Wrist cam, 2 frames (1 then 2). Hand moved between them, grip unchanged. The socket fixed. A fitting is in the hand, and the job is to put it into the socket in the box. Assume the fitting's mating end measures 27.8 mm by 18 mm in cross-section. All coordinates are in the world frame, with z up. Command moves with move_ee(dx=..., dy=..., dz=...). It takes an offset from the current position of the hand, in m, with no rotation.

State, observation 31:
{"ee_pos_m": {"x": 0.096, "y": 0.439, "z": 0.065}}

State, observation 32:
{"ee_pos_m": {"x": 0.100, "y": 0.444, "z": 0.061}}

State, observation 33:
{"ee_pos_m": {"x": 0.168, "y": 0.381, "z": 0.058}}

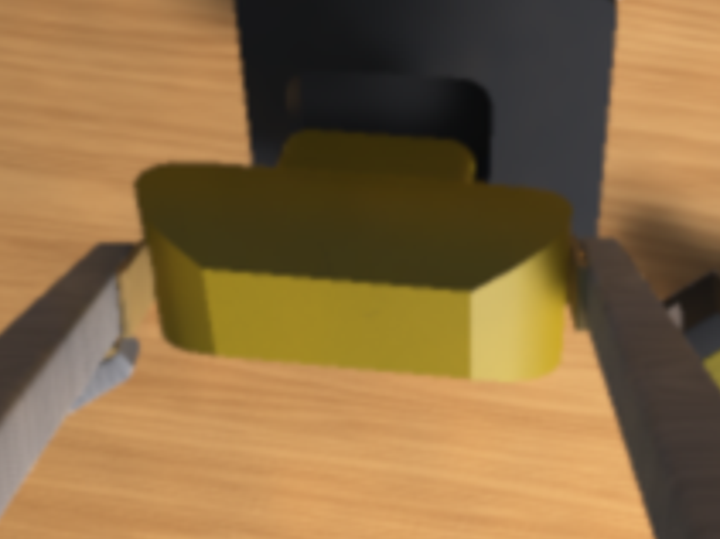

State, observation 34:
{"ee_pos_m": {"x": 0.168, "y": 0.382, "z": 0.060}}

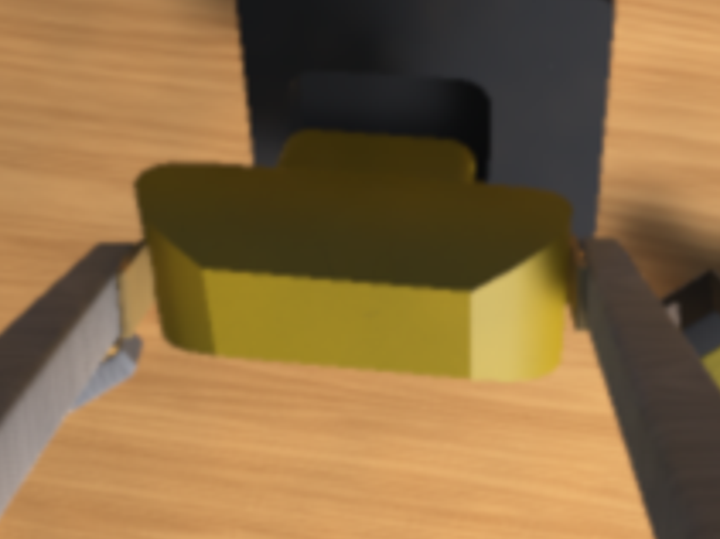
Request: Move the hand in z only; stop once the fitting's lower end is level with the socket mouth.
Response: move_ee(dx=0.000, dy=0.000, dz=-0.009)
